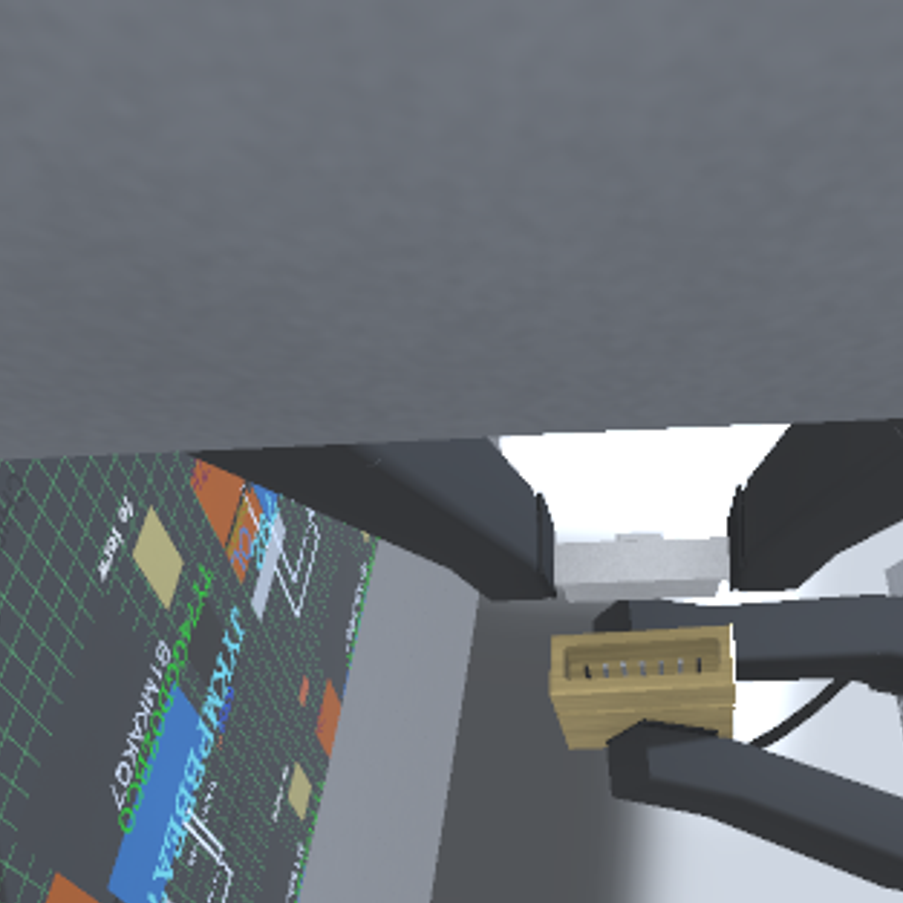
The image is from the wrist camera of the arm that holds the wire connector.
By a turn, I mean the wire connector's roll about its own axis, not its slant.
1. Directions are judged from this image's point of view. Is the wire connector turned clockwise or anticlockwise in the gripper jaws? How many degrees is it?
0 degrees
